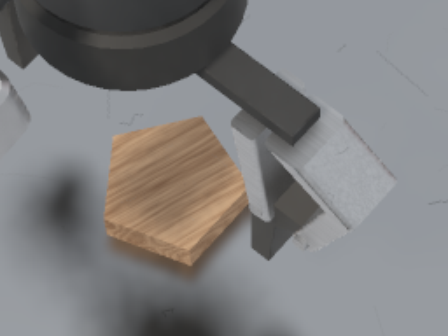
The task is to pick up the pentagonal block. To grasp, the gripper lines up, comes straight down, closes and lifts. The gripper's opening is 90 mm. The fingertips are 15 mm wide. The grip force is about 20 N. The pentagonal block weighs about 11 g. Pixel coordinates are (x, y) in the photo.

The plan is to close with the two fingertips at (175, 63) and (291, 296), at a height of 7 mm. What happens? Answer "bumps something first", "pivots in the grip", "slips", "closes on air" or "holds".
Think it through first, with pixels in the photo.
Way in: clear.
The fingers overlap it by 5 mm from their tips.
Width at the pads: 33 mm
Once gripped, the pads press on it about 20° from head-on.
Weight: about 11 g
Center of mass: (172, 188), 17 mm horizontally from the middle of where it's gripped
The pads can hold that.
Answer: holds
